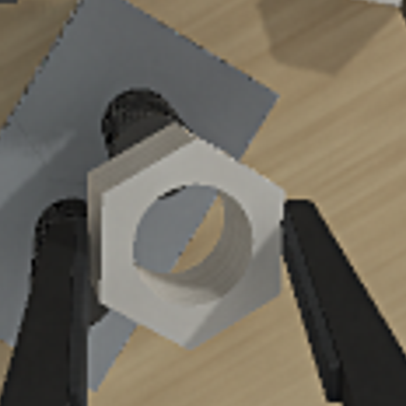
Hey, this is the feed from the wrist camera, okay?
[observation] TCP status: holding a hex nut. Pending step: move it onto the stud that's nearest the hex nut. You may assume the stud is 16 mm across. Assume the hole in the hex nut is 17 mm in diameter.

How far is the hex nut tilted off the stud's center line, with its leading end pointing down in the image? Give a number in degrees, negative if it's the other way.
+1
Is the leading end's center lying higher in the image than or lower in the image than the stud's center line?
Lower
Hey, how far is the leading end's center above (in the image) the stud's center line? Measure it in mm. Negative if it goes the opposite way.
-4.6
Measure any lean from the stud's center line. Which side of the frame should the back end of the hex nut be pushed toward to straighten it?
Left
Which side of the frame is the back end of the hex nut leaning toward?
Right
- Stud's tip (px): (154, 157)
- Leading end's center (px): (170, 218)
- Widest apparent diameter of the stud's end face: 82 px
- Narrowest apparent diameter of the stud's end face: 80 px
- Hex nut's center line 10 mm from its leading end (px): (187, 237)
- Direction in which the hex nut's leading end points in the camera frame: [-0.19, -0.07, 0.98]
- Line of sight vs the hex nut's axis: 21°
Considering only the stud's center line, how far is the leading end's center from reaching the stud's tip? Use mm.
Hard to tell when looking along the axis: roughly 20 to 37 mm. A look from the side would settle it.
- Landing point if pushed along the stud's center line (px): (155, 183)
